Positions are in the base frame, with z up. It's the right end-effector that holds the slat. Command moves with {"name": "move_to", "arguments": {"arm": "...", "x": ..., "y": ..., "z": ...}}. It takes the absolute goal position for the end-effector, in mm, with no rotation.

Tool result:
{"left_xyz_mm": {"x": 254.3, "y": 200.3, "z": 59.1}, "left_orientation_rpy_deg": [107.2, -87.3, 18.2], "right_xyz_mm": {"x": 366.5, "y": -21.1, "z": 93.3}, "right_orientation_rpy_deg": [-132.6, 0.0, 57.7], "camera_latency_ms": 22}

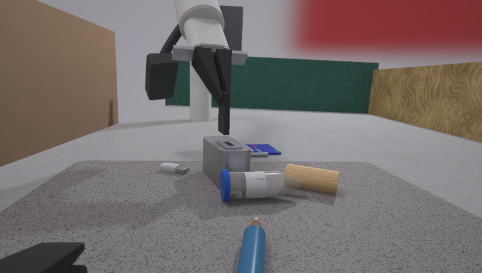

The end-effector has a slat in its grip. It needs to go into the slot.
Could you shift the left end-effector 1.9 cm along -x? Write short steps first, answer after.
Now at {"x": 254.3, "y": 200.3, "z": 59.1}
Move by {"x": -19.0, "y": 0.0, "z": 0.0}
x: 254.3 - 19.0 = 235.3
y: 200.3 + 0.0 = 200.3
z: 59.1 + 0.0 = 59.1
Final answer: {"name": "move_to", "arguments": {"arm": "left", "x": 235.3, "y": 200.3, "z": 59.1}}
